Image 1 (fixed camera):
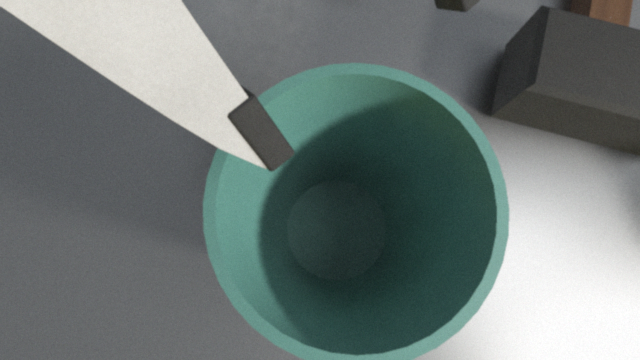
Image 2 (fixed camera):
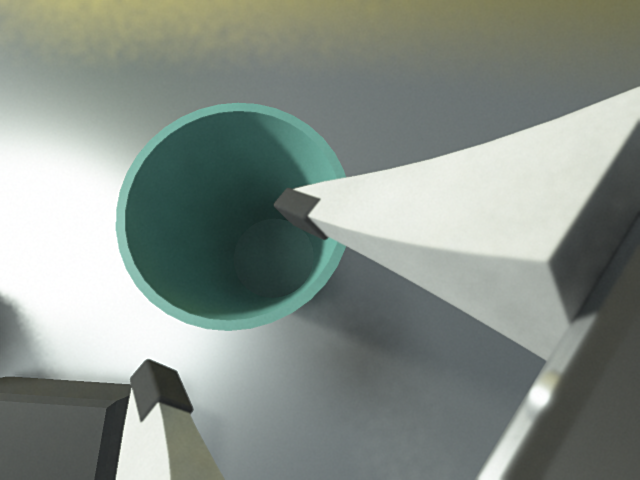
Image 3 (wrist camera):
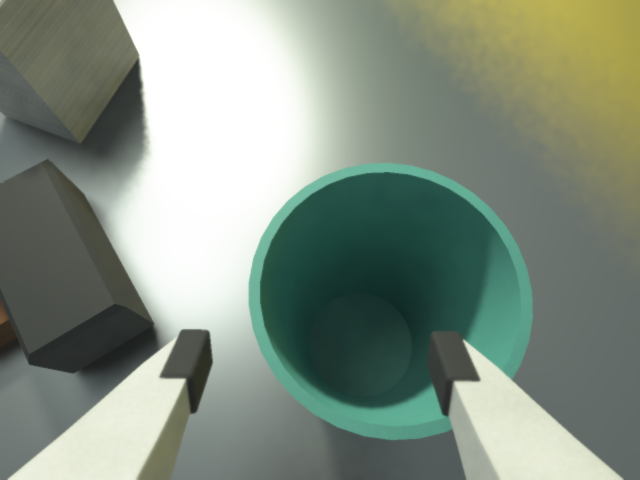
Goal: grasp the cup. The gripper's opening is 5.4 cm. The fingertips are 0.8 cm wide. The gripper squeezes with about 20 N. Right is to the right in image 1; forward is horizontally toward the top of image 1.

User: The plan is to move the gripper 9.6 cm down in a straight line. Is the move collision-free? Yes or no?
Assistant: No
